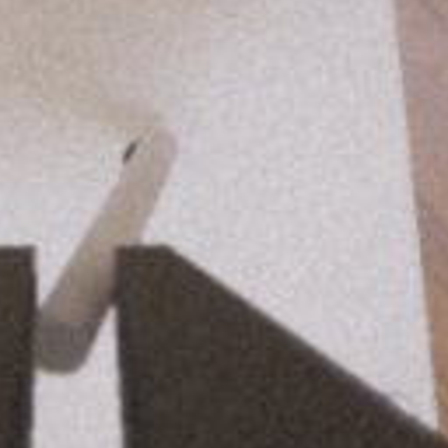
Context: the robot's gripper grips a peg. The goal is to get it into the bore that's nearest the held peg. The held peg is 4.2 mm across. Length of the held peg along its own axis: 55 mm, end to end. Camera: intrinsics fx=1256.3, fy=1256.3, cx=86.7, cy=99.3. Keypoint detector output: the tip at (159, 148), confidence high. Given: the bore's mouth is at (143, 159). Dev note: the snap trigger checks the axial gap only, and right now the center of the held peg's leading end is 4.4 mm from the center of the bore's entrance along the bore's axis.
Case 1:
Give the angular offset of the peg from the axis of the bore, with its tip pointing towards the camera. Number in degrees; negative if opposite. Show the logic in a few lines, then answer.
Tip at (159, 148)
50 mm back along its center line: (70, 319)
If it were straight, that would be at (212, 353)
The difference has a component of 57.5 px towards the camera
At about 14.22 px/mm, that's 57.5 / 14.22 = 4.0 mm
Its tail end leans asin(4.0 / 50) = 5° that way, so its tip points away from the camera
=> -5
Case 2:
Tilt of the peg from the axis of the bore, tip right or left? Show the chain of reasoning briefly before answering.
Tip at (159, 148)
50 mm back along its center line: (70, 319)
If it were straight, that would be at (212, 353)
The difference has a component of 131.2 px left
At about 15.28 px/mm, that's 131.2 / 15.28 = 8.6 mm
Its tail end leans asin(8.6 / 50) = 10° that way, so its tip points right
=> Right
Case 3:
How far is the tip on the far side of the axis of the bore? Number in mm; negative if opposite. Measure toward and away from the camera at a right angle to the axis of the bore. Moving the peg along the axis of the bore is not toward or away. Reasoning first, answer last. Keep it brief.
Tip at (159, 148), bore at (143, 159)
Gap along the axis ≈ 4.4 mm
Pushed straight in, it lands at (156, 136)
Its miss has a component of 18.9 px towards the camera
Scale that way ≈ 8.94 px/mm
Offset = 18.9 / 8.94 = 2.1 mm
=> -2.1
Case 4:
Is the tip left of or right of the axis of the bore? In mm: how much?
2.0 mm right
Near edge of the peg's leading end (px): (155, 128)
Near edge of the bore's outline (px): (138, 139)
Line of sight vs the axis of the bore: 16°
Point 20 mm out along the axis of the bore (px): (155, 219)
